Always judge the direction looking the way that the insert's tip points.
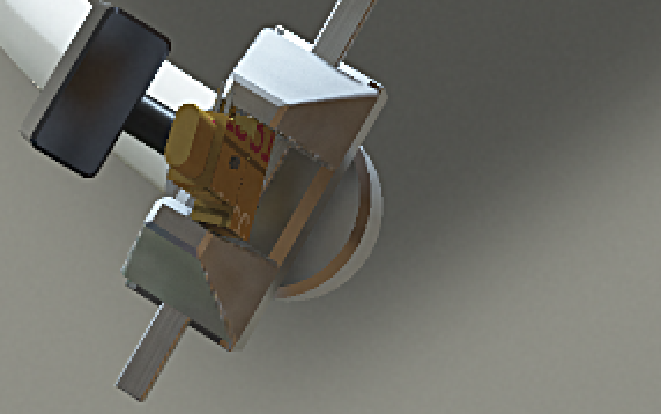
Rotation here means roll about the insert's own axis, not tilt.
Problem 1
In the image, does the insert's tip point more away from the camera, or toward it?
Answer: toward
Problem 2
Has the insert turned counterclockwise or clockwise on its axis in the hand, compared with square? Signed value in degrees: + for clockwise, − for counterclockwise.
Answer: 18
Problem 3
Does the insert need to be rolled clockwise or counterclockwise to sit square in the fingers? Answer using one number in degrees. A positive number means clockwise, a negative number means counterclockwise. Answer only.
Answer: -18
